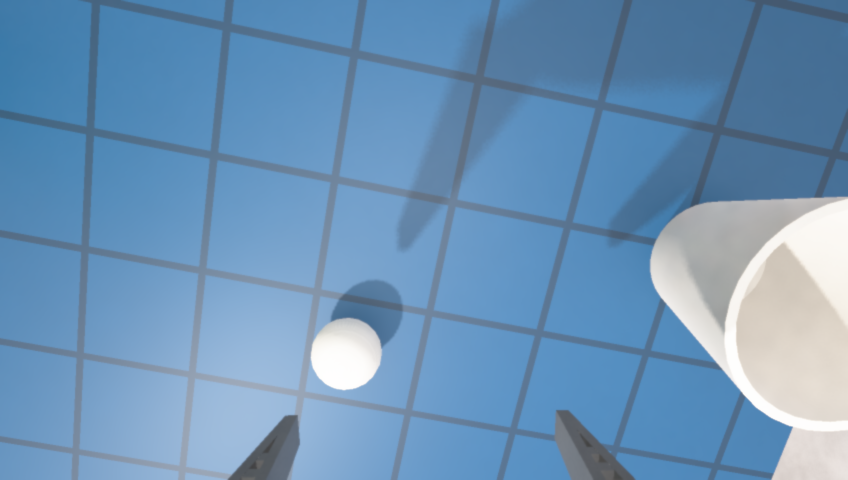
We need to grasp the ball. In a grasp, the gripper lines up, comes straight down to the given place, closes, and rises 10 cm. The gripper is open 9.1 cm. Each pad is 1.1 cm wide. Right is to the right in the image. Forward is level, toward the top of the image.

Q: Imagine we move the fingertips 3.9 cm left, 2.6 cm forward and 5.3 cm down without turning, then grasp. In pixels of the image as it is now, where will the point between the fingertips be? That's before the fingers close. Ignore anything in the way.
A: (340, 306)

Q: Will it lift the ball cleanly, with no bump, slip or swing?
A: No.
